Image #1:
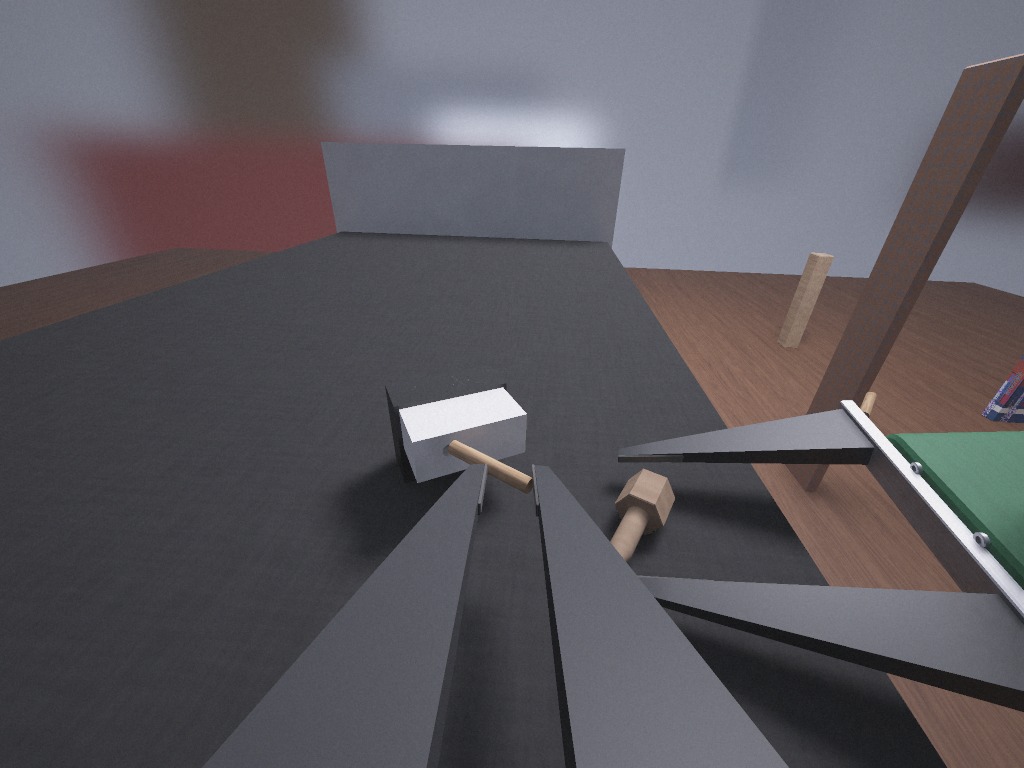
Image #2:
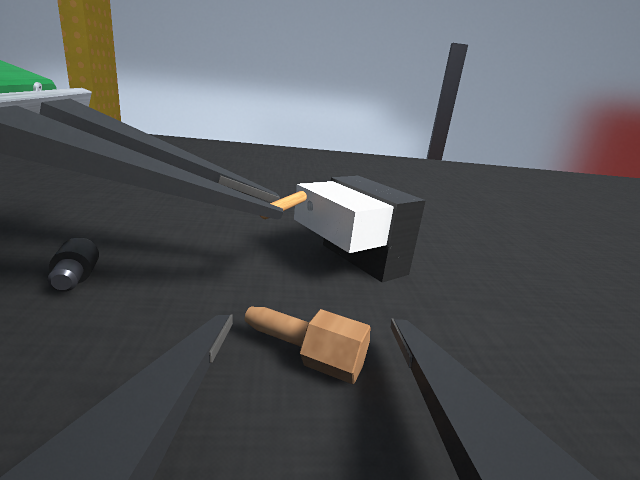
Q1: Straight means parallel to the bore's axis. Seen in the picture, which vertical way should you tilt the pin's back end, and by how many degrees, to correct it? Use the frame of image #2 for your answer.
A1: Up, 9°
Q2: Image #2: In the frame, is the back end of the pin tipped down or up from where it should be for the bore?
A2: down
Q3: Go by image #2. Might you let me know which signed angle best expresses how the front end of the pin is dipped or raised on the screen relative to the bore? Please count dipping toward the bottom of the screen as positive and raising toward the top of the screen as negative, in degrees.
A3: -9°
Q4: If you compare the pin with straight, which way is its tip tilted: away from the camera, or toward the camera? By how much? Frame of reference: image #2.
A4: Away from the camera, 28 degrees
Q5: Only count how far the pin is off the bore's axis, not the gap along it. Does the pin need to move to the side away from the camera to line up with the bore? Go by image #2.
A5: Yes
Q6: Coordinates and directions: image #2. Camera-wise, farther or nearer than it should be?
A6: Nearer
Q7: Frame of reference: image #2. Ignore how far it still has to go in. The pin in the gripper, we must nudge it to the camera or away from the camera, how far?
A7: Away from the camera, 2 mm.
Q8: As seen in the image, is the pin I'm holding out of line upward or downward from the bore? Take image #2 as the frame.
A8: upward
